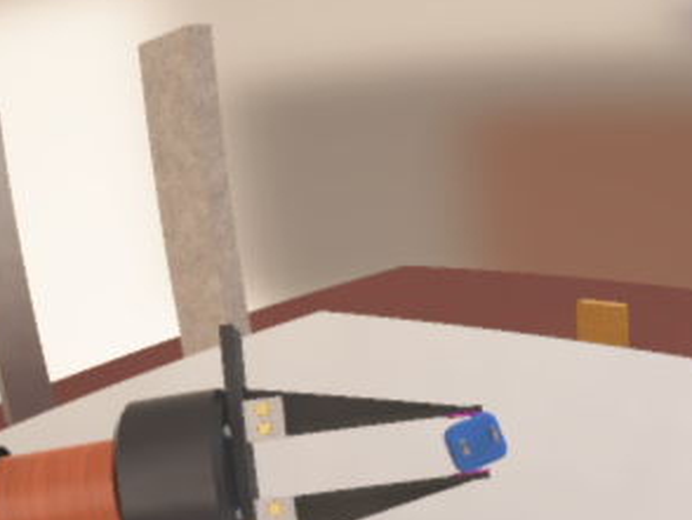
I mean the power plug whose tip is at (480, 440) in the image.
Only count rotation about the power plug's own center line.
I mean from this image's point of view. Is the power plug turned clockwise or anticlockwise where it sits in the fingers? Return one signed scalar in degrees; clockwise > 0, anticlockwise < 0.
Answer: -16

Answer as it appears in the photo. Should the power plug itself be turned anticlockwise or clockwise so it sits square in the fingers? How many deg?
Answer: clockwise, 16°

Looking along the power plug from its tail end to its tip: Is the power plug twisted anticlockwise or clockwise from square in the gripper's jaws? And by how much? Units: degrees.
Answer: clockwise, 16°

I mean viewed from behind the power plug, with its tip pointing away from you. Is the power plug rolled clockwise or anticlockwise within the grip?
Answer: clockwise
